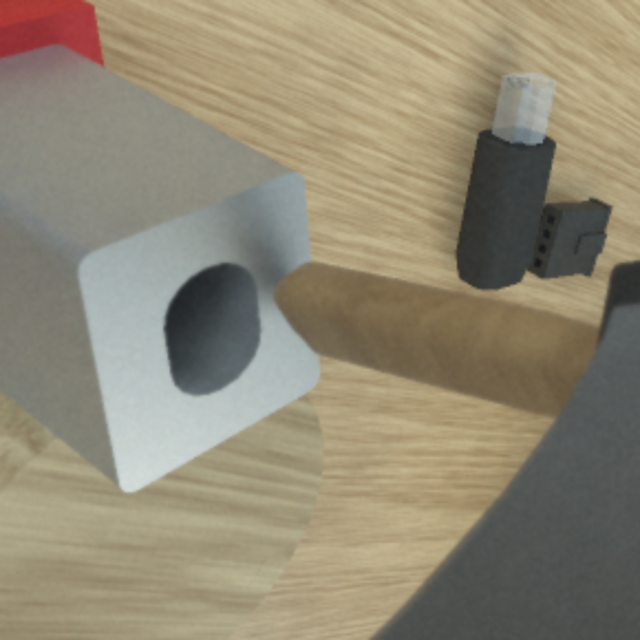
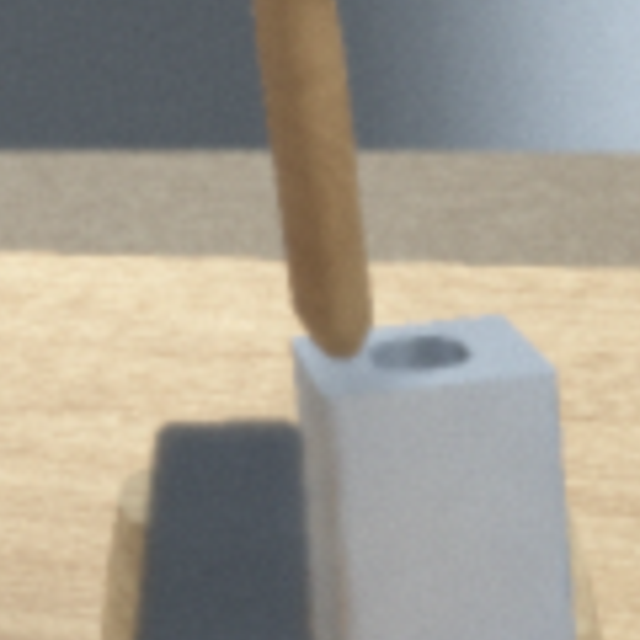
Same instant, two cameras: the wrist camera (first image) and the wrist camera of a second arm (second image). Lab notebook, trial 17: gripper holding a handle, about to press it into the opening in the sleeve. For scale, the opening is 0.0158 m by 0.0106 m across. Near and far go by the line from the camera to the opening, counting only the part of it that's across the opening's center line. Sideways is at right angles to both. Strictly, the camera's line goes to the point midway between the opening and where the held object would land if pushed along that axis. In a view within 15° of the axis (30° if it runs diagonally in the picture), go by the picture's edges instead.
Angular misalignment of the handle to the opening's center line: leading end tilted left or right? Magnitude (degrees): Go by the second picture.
2° right
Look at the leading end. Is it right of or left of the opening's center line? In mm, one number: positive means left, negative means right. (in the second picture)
8.6
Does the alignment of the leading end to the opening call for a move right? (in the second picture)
yes
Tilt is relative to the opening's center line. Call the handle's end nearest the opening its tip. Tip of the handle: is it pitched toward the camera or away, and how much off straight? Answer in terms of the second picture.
Away, 15°
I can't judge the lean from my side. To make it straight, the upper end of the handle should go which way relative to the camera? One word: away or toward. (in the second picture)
away
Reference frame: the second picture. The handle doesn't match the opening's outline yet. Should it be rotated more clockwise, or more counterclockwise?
It should be rotated more clockwise.
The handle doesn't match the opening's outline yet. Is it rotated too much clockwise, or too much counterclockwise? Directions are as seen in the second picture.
It's rotated too much counterclockwise.
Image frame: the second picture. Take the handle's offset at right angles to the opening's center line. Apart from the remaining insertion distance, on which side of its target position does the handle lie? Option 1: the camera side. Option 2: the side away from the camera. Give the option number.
1
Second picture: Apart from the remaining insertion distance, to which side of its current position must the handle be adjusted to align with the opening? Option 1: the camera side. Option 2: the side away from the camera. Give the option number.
2
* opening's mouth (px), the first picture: (214,330)
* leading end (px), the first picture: (295,303)
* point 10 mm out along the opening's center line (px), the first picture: (275,371)
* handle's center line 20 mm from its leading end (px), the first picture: (426,335)
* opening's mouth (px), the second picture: (418,353)
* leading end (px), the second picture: (336,345)
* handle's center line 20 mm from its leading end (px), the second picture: (315,176)
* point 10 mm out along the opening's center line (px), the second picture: (410,262)
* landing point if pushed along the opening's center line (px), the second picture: (338,361)
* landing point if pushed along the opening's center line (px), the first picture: (285,297)
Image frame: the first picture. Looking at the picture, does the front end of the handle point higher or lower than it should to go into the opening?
lower
